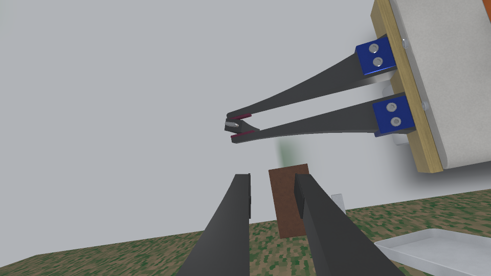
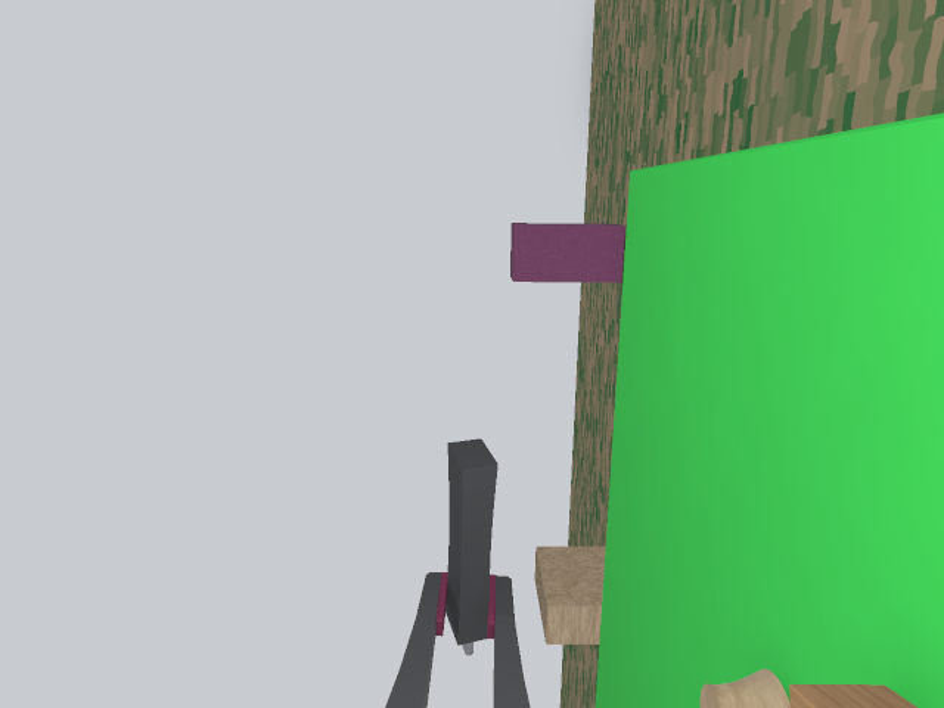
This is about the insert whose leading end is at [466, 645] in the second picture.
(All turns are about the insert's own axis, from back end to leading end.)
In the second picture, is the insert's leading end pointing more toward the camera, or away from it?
away
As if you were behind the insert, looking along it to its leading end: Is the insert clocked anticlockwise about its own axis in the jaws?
yes
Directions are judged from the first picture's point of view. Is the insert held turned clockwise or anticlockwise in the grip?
clockwise
